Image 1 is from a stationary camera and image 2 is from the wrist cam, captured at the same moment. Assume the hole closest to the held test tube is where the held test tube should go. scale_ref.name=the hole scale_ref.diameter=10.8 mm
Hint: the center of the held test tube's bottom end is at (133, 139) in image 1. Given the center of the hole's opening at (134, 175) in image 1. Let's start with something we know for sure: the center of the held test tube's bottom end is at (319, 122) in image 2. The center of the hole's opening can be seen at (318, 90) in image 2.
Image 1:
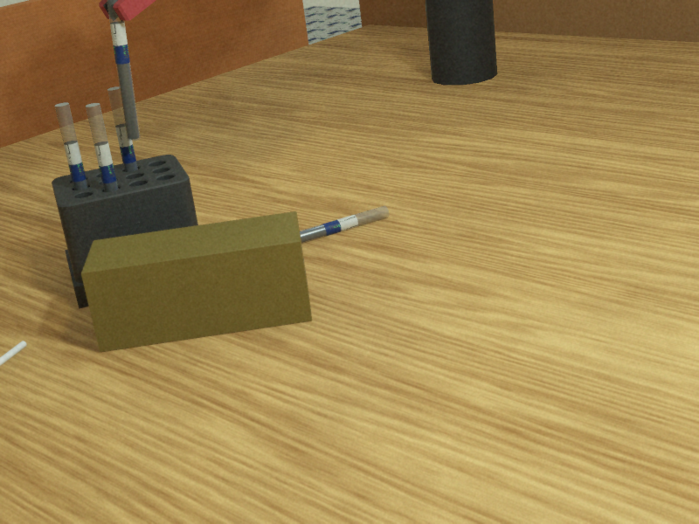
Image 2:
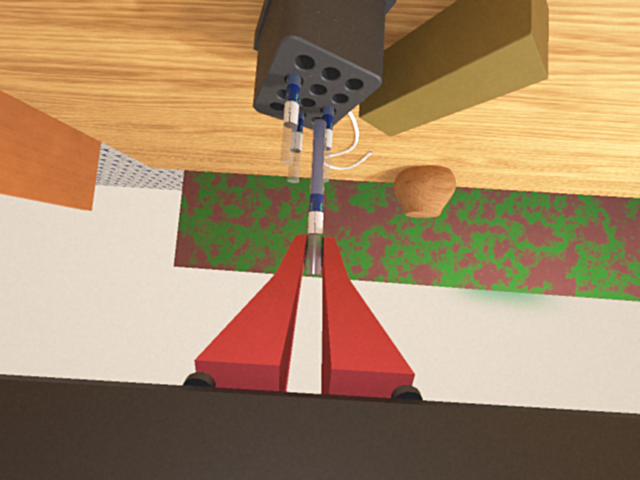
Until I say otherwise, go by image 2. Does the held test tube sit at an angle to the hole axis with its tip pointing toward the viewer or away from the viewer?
Away
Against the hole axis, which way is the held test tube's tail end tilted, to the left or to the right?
Right
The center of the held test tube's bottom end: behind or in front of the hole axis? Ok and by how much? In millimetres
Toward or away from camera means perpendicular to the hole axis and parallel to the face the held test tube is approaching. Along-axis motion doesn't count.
In front, 3.0 mm
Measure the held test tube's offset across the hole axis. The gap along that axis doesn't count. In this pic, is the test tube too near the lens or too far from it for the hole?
Too near
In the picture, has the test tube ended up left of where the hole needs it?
No
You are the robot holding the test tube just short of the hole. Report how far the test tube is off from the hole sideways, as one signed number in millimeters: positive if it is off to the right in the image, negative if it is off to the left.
+2.5 mm
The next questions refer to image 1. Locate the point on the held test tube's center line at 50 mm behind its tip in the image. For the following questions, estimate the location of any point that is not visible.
(121, 55)
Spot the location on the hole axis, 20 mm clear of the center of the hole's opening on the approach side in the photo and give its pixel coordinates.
(127, 143)
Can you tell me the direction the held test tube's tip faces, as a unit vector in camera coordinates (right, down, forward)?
[0.06, 0.92, 0.38]
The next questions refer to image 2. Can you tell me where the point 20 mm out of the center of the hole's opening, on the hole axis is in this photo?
(315, 121)
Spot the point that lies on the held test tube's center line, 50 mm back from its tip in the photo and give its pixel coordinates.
(316, 202)
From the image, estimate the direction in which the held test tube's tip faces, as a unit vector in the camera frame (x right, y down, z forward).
[0.04, -0.99, 0.12]
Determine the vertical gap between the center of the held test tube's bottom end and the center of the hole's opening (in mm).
22.2 mm
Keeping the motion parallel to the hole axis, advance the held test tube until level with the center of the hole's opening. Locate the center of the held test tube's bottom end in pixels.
(322, 87)
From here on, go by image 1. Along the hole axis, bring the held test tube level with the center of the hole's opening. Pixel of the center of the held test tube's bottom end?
(141, 174)
